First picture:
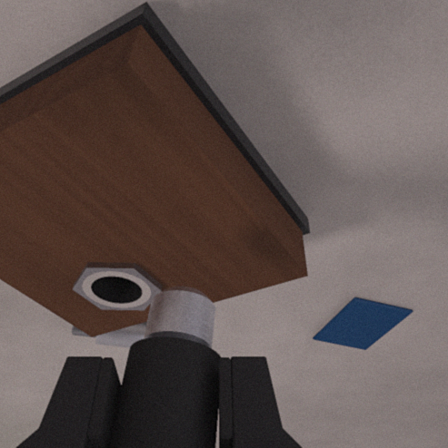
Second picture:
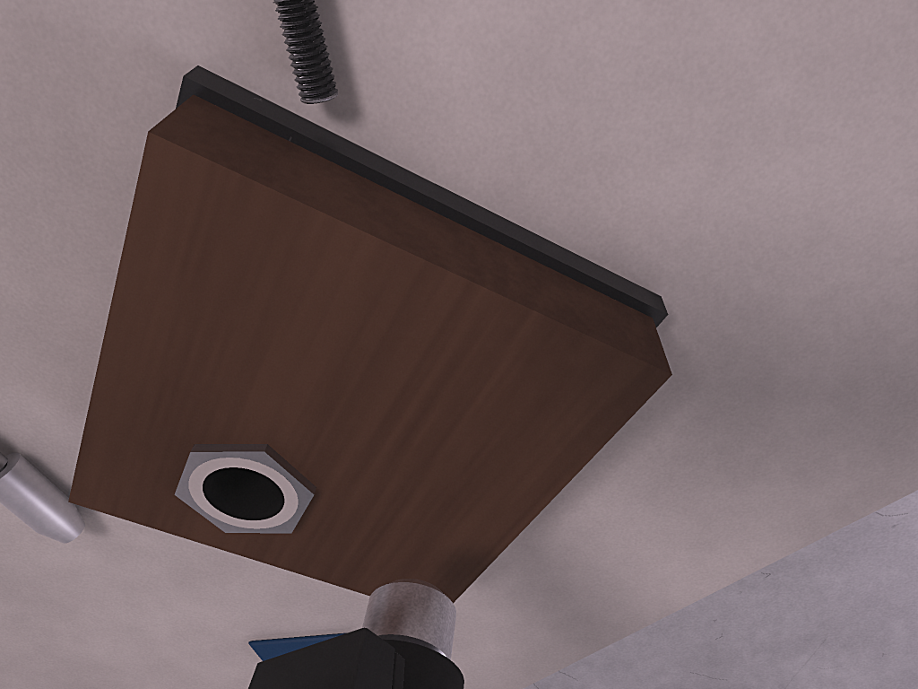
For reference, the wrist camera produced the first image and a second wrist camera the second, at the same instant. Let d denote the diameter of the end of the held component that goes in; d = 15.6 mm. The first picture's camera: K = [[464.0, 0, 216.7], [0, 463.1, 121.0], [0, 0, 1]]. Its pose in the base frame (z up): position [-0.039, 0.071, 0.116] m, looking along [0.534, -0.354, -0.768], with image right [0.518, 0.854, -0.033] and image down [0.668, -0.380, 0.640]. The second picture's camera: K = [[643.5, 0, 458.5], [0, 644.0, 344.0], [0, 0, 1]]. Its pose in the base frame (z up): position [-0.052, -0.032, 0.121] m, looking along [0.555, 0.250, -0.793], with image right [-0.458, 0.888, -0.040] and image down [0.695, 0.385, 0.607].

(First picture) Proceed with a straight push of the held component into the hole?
Not yet. Tilt the held component's rear end 3° right and 3° towards the camera, pivoting on its tip. Move the held component 19 mm left and 30 mm away from the camera. Then guide it straight in.
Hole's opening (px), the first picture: [116, 290]
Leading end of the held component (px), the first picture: [184, 297]
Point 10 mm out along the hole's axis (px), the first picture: [109, 321]
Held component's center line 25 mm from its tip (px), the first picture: [167, 413]
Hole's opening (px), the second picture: [243, 494]
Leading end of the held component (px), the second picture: [414, 596]
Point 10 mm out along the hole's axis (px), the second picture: [227, 538]
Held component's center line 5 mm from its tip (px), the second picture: [409, 623]
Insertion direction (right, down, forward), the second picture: [0.04, -0.61, 0.79]
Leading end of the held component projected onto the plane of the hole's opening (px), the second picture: [422, 521]
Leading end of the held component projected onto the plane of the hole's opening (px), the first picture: [190, 241]
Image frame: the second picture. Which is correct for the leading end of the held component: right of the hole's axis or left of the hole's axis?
Right
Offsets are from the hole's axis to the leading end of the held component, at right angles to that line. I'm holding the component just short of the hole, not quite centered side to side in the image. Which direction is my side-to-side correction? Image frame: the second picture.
Leftward.
